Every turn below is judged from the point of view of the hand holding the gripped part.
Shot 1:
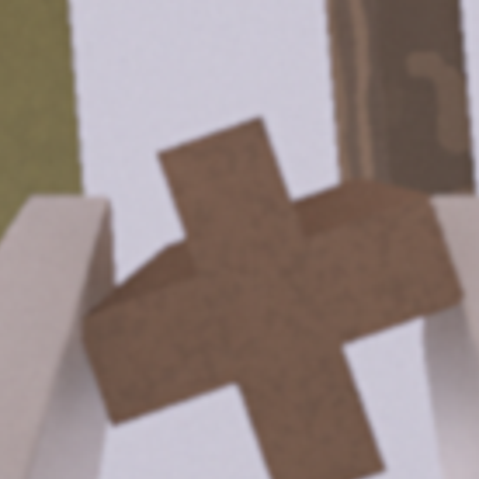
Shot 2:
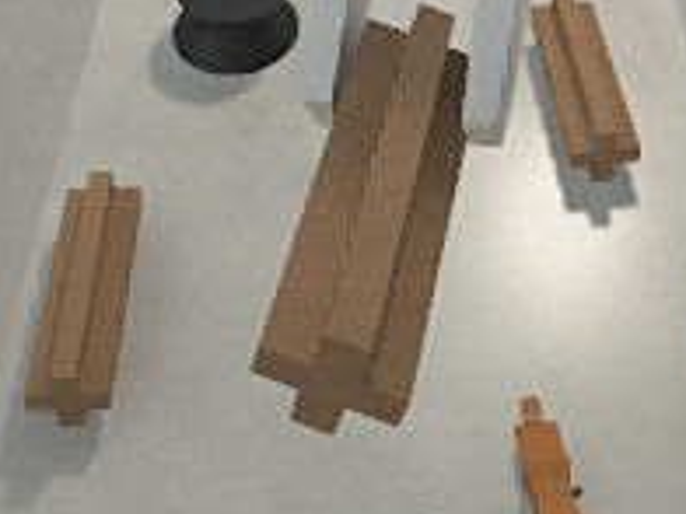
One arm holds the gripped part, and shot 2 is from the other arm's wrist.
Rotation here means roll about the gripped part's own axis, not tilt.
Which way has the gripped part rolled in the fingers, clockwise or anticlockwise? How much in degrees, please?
Anticlockwise, 19°
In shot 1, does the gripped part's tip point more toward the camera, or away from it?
Away
